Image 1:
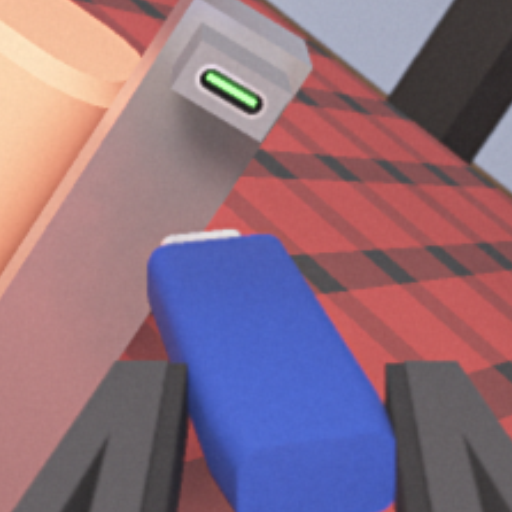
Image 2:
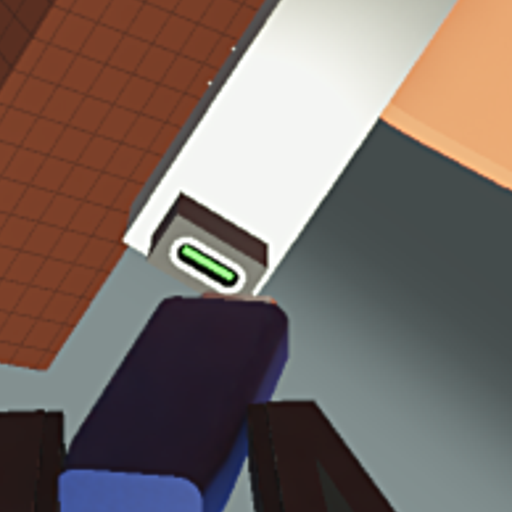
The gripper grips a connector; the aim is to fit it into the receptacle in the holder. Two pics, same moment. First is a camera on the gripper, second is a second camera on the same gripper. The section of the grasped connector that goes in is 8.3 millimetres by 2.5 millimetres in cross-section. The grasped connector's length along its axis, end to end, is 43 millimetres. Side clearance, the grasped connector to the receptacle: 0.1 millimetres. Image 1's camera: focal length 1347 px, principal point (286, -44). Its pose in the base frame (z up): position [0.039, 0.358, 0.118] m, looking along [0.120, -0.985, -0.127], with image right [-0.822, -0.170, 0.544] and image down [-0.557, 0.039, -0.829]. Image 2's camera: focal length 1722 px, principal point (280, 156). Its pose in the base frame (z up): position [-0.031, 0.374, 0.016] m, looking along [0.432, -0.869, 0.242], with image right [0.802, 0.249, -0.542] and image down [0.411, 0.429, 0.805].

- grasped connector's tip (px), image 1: (201, 243)
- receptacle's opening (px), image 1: (231, 91)
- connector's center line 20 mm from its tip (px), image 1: (246, 334)
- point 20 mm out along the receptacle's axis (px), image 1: (236, 147)
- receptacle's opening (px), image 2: (207, 265)
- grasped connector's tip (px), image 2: (237, 304)
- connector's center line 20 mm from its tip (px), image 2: (193, 387)
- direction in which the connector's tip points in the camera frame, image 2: [0.17, -0.29, 0.94]
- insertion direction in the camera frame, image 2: [-0.01, -0.30, 0.95]
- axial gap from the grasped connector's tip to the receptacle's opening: 28.9 mm
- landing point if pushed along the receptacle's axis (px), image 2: (239, 210)
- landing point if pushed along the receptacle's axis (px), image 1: (200, 146)
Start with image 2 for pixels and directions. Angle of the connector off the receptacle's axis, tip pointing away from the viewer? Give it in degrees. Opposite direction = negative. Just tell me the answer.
-0.7
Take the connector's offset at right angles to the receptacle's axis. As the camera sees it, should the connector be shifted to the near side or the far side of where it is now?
the far side
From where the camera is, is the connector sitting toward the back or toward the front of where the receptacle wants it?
front
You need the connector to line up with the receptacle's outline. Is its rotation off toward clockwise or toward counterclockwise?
It's off toward counterclockwise.
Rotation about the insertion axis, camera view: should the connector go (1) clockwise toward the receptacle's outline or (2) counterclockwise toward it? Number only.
1
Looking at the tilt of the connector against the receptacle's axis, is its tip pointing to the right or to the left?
right
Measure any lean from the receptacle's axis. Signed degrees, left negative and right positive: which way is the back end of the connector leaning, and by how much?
-10.8°
